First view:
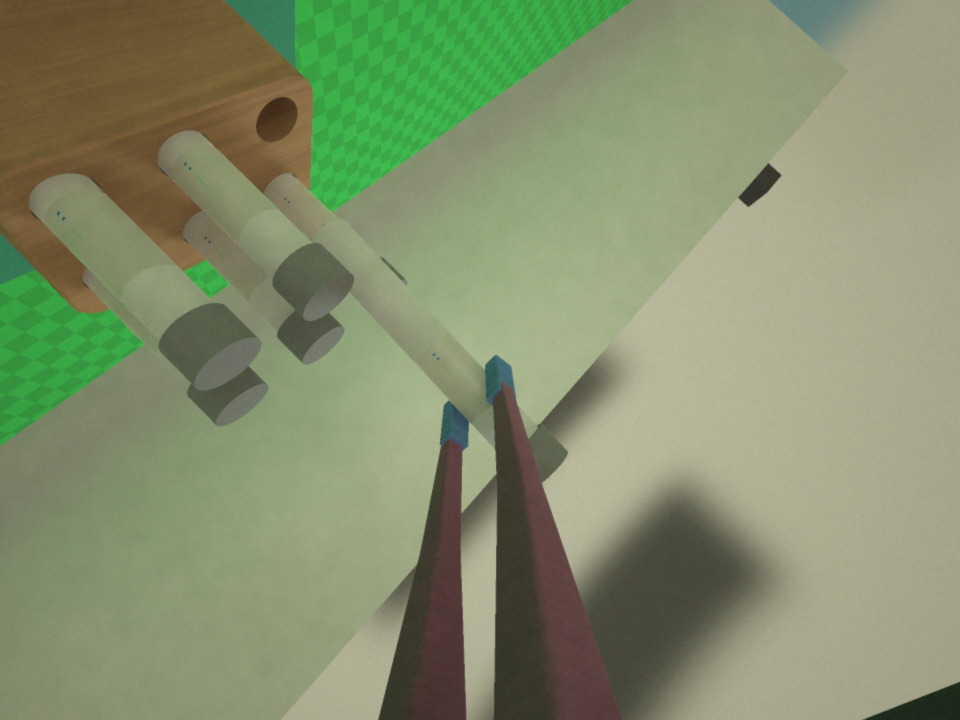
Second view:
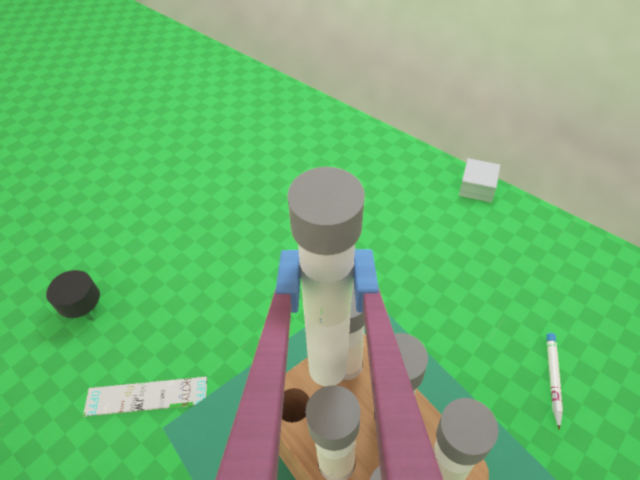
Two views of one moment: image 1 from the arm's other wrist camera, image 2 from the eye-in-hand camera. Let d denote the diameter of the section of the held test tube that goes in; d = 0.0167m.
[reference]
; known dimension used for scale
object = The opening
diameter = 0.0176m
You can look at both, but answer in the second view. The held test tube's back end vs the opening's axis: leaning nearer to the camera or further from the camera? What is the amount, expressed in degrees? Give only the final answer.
3° nearer
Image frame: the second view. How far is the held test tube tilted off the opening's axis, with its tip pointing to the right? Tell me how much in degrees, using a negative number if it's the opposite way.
-1
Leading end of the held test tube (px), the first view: (327, 234)
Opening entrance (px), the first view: (277, 120)
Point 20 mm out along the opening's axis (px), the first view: (316, 158)
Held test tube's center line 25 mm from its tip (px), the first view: (372, 283)
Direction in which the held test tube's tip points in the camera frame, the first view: [-0.68, -0.73, 0.07]
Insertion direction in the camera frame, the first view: [-0.71, -0.70, 0.04]
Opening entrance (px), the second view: (293, 405)
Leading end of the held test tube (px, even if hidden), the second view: (327, 368)
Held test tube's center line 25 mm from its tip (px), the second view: (327, 344)
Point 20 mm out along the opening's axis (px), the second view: (289, 389)
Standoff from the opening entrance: 37.8 mm
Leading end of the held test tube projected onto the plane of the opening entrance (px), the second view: (330, 401)
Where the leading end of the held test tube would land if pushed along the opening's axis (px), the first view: (256, 165)
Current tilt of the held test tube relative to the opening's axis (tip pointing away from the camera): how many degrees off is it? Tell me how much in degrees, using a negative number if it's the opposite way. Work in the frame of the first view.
2
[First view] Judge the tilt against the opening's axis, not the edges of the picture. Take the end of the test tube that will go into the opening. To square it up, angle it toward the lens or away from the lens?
Toward the lens
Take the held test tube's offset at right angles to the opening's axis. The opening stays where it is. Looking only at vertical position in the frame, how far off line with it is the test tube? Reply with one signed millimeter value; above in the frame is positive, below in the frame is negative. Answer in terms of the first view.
-17.1 mm
